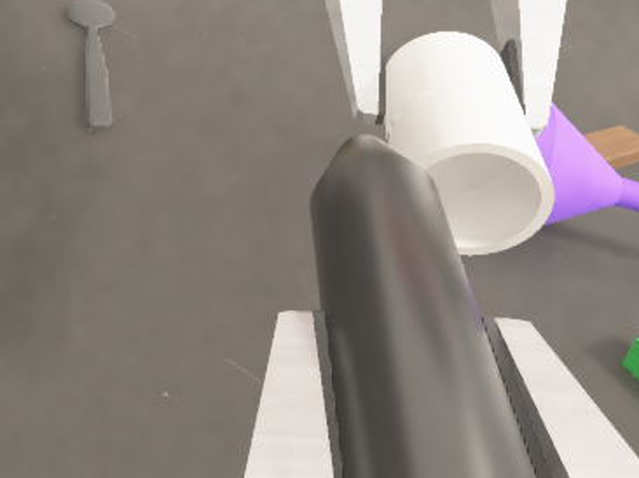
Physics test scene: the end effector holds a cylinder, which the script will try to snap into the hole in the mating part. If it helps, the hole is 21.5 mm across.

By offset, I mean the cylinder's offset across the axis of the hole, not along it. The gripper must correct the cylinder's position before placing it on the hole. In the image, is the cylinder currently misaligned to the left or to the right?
To the left

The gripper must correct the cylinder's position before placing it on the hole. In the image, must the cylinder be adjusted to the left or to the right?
To the right

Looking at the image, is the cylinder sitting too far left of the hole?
Yes

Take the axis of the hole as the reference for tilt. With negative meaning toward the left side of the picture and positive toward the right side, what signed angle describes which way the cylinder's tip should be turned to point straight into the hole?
+5°

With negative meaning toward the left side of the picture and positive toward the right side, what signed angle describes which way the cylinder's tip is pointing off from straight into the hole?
-5°

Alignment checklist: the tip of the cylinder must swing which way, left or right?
right

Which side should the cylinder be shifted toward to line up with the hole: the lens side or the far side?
the far side

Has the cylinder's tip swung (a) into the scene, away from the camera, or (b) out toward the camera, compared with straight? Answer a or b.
b
